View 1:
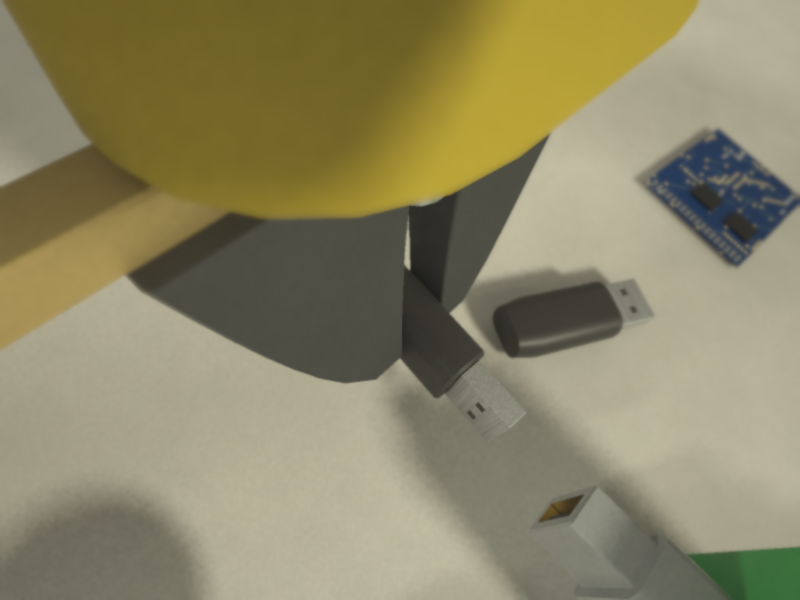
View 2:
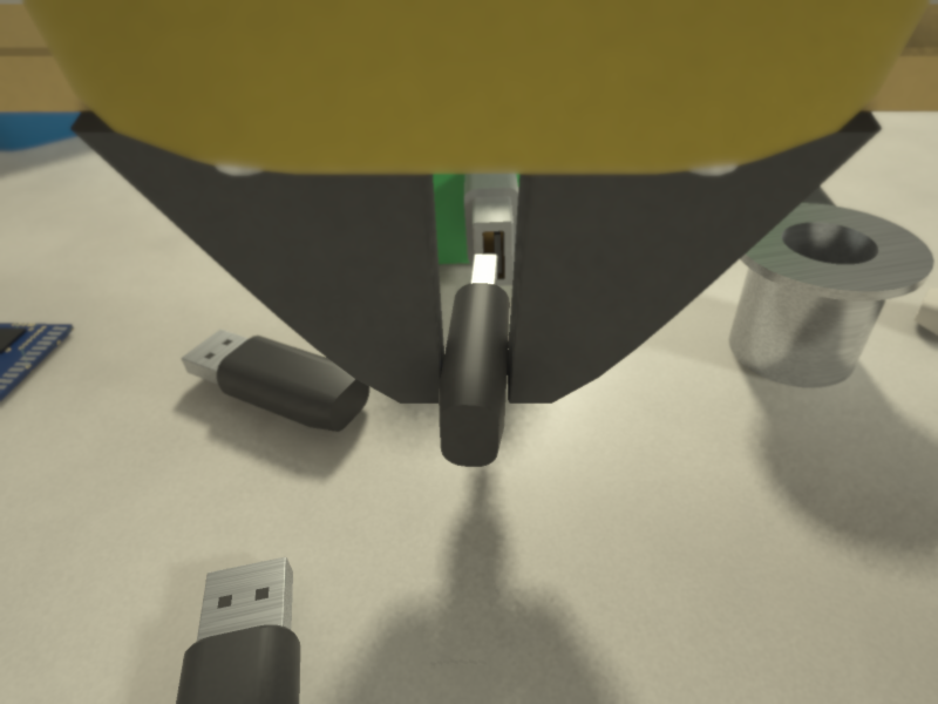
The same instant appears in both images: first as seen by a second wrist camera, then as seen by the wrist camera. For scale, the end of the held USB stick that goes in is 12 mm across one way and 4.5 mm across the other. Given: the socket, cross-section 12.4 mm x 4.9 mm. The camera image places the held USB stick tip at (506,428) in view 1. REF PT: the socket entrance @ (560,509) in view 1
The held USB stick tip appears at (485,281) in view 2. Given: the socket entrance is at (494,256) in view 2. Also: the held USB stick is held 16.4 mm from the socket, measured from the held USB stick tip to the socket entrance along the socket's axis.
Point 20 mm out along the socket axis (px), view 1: (477,426)
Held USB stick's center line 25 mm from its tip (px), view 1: (414,325)
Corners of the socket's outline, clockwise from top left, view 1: (551,503), (585,493), (569,515), (537,523)
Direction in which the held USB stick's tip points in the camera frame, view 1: [0.65, 0.72, -0.22]
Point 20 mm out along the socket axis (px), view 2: (496,307)
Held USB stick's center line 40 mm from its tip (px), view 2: (470,427)
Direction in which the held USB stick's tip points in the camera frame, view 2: [0.07, -0.63, 0.77]
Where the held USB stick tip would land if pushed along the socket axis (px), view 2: (484,240)
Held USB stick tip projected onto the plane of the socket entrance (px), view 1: (576,497)
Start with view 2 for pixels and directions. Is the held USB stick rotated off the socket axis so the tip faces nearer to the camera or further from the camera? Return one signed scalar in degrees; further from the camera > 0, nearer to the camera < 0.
0.3
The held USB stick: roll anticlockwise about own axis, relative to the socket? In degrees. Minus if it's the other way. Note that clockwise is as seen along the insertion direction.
-2.7
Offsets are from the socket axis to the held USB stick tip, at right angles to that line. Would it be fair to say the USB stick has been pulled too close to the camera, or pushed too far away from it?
pulled
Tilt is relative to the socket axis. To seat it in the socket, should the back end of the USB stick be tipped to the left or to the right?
right
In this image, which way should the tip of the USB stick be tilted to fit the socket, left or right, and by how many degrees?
Left, 4.0 degrees
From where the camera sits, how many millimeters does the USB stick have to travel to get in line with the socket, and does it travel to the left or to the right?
2.0 mm, to the right
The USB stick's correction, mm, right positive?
2.0 mm
